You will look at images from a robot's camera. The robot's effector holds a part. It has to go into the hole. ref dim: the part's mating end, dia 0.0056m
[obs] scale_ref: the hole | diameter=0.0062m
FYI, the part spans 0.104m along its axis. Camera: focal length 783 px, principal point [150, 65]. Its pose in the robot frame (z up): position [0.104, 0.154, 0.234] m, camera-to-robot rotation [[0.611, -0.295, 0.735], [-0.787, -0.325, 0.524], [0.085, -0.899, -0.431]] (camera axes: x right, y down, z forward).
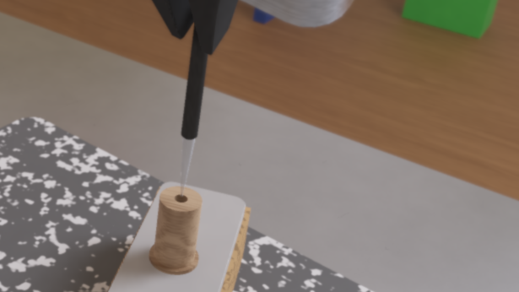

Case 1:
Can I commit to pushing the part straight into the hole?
Yes. It's lined up and straight, so slide it straight in.

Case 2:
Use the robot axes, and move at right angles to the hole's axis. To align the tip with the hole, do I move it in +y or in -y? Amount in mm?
0.0 mm

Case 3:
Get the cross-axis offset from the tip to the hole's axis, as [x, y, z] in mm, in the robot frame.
[-0.3, 0.0, 0.0]

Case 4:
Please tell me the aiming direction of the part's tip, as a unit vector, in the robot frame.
[0.00, 0.00, -1.00]
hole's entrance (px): [181, 198]
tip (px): [181, 195]
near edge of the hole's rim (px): [180, 202]
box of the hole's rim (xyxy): [174, 194, 187, 202]
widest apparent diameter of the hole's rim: 14 px
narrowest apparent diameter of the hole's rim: 8 px
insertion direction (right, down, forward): [-0.08, 0.90, 0.43]
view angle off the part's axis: 55°
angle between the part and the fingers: 41°
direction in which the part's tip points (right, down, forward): [-0.09, 0.90, 0.43]
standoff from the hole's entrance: 1.4 mm
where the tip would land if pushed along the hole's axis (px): [181, 198]
